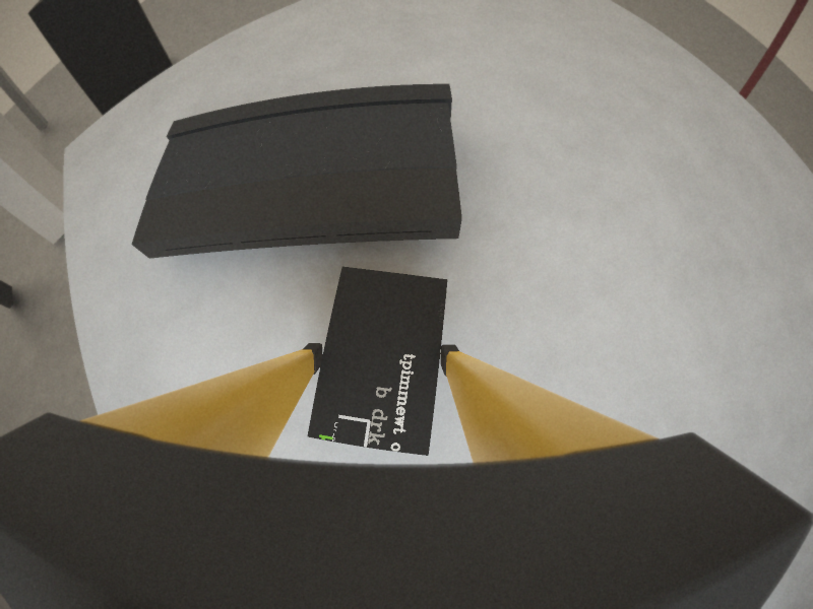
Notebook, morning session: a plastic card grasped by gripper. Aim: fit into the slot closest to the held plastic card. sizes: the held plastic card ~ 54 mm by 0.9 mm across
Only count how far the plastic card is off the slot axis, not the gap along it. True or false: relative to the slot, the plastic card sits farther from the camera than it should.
False

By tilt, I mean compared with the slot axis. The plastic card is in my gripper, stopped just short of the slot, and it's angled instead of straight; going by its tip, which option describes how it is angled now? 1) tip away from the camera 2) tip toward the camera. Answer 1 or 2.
1

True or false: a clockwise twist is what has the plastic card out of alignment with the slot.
True

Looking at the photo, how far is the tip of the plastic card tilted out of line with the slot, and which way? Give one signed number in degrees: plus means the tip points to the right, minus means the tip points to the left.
9°
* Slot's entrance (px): (383, 233)
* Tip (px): (394, 272)
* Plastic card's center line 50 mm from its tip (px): (378, 369)
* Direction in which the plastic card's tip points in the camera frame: [0.13, -0.91, 0.40]
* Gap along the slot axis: 30.0 mm
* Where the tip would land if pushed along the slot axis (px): (394, 222)
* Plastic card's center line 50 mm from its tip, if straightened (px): (395, 371)
